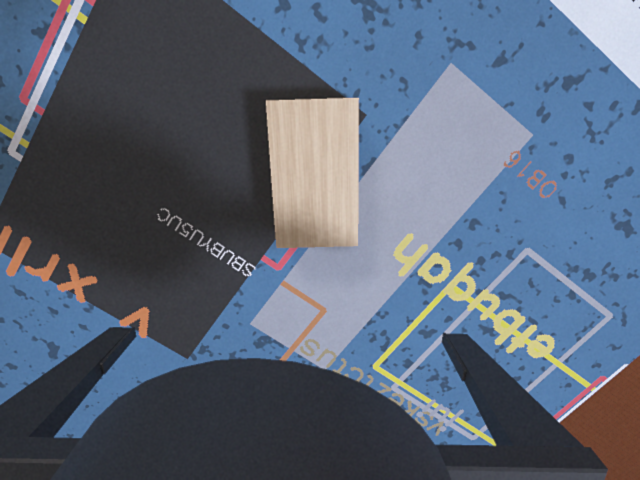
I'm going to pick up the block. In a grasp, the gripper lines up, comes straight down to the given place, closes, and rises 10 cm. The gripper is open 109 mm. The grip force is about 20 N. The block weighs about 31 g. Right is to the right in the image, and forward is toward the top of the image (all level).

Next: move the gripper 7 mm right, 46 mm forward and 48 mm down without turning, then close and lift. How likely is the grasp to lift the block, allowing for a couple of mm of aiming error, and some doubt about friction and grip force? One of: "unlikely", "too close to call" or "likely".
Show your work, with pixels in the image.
Open fingertips: (186, 179) and (435, 184)
Their height above the table: 17 mm
Way in: clear.
The fingers overlap it by 5 mm from their tips.
Width at the pads: 36 mm
Once gripped, the pads press on it head-on.
Weight: about 31 g
Center of mass: (315, 173), 2 mm horizontally from the middle of where it's gripped
The pads can hold that.
Answer: likely

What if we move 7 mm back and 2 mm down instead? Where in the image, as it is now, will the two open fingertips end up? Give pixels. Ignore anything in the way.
(142, 345) and (439, 350)

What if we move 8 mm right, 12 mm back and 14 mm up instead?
(145, 385) and (474, 391)

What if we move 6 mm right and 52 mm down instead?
(199, 272) and (421, 276)

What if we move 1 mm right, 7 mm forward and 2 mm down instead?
(138, 310) and (444, 316)
